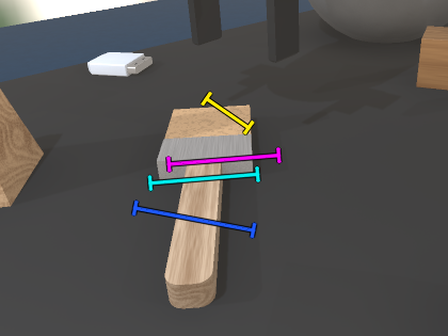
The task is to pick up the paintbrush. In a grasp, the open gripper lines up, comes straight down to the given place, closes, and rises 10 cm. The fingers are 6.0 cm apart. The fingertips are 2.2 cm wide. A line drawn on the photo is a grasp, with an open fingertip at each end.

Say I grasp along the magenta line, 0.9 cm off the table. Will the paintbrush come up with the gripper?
No
